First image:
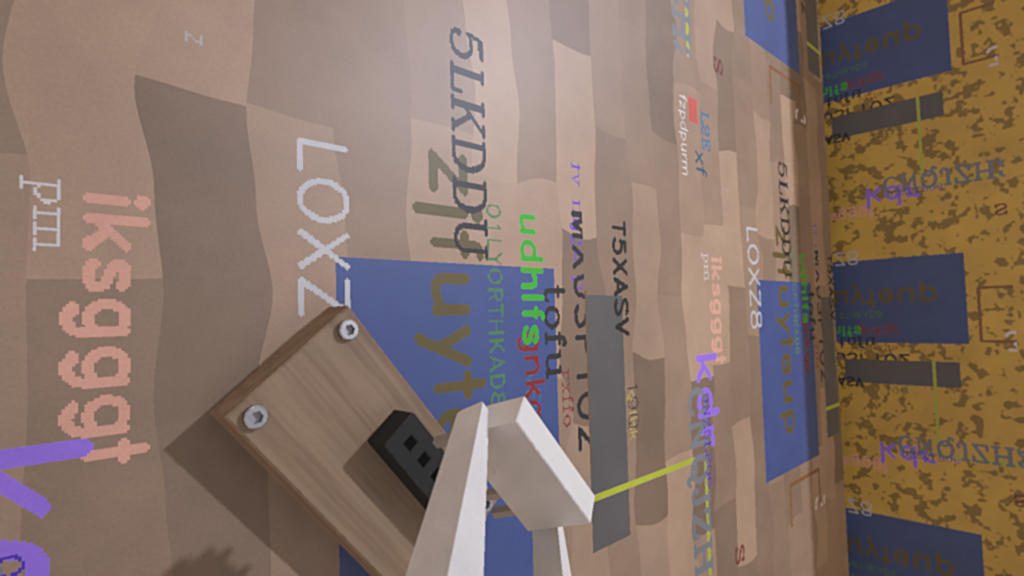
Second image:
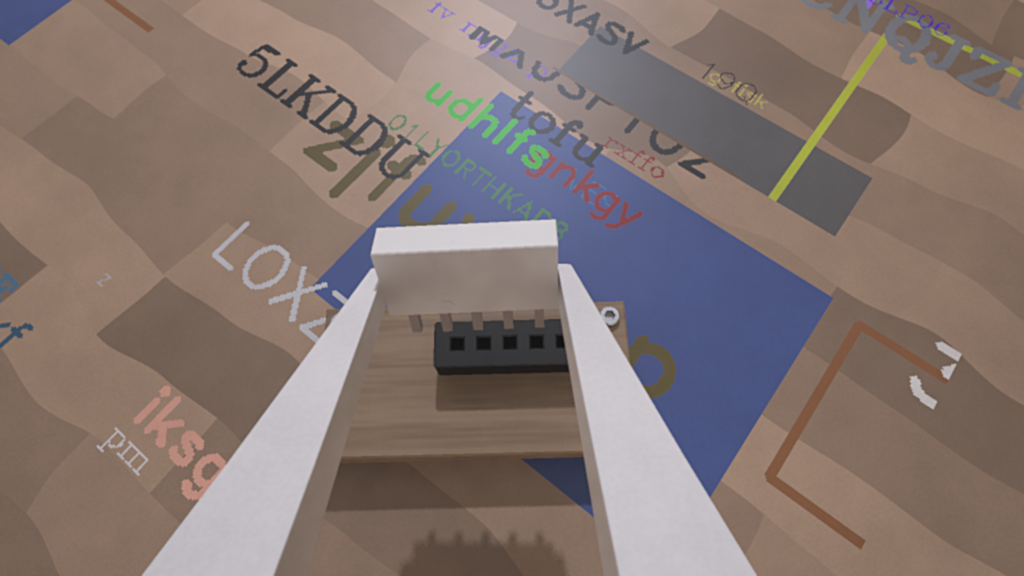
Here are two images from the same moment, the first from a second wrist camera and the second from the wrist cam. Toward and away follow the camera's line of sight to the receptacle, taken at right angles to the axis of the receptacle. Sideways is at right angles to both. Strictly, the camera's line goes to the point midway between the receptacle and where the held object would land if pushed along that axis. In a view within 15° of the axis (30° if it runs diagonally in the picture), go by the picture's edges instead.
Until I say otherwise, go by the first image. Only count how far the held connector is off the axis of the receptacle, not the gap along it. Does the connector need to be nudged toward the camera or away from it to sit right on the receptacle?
Away from it
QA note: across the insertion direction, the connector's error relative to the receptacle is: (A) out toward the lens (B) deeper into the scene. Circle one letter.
A
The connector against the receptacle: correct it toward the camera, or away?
away
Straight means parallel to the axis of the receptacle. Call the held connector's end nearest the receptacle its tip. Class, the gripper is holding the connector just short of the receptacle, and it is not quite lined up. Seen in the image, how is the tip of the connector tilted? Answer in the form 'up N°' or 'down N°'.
down 20°
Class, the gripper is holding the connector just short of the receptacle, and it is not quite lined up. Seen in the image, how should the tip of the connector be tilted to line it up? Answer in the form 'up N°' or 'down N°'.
up 20°
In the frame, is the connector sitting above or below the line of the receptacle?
Above
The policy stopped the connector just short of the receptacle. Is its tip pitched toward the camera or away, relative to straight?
Its tip is pitched toward the camera.
